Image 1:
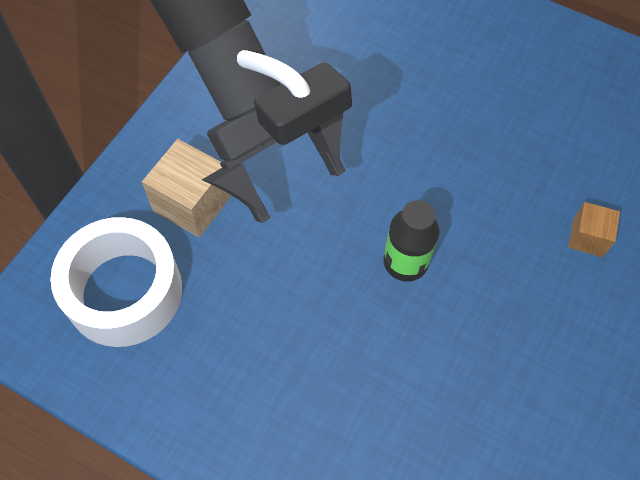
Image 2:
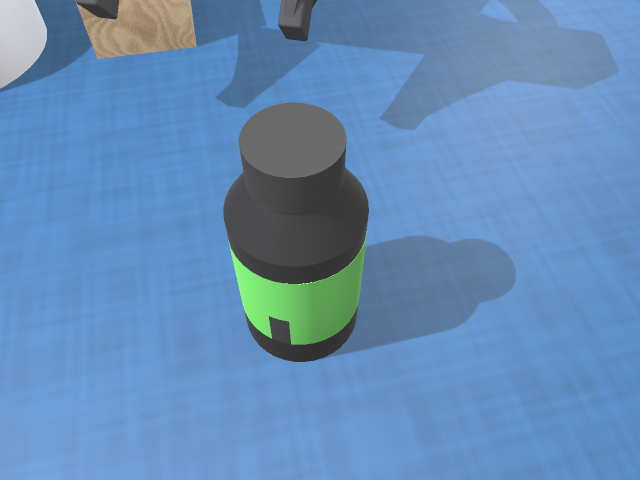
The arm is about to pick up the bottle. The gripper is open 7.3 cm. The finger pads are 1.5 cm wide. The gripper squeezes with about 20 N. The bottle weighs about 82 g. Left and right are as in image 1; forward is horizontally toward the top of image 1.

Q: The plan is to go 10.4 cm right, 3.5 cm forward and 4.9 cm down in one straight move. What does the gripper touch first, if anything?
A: Nothing
